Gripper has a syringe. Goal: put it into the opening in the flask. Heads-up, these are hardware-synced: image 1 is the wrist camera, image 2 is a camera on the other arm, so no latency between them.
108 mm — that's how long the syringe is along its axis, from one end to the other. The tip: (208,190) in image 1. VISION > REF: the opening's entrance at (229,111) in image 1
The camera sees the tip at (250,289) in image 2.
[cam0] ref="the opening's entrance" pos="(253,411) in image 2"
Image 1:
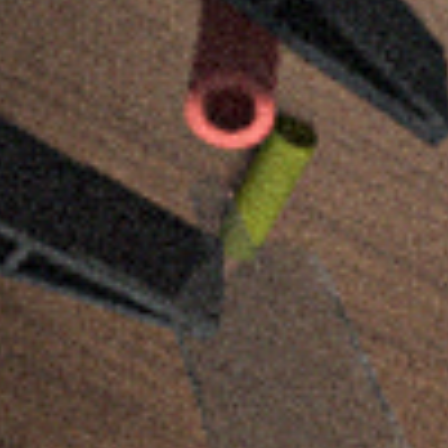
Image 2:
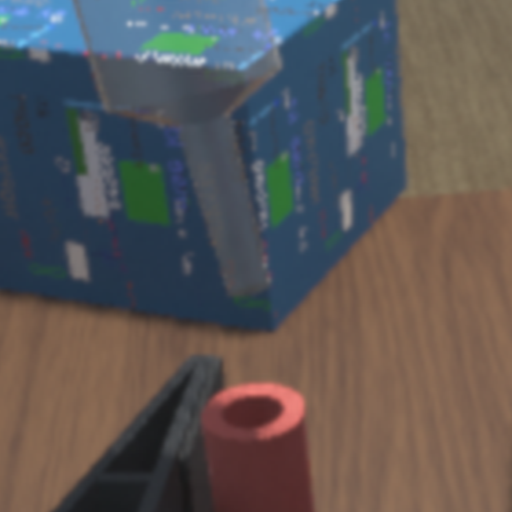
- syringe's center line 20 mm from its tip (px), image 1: (254,308)
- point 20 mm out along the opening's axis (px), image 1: (215,217)
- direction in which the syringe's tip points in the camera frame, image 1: [-0.32, -0.66, 0.68]
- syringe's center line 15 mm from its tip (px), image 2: (208,139)
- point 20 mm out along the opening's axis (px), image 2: (230,235)
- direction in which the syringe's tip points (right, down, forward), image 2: [0.23, 0.93, 0.28]
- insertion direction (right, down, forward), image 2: [0.03, 0.85, 0.52]
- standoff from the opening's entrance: 14.3 mm
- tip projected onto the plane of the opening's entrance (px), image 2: (265,413)
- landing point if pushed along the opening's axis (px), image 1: (219,115)
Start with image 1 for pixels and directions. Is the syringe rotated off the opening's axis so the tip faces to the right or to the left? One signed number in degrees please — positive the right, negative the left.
-18
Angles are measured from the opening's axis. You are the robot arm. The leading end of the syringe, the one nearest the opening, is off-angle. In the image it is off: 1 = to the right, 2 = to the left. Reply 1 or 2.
2
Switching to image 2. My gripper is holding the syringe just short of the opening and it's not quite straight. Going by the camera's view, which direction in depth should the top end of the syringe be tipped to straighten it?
Toward the camera
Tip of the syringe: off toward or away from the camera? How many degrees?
Toward, 16°
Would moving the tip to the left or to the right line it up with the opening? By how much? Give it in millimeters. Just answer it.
1.2 mm left
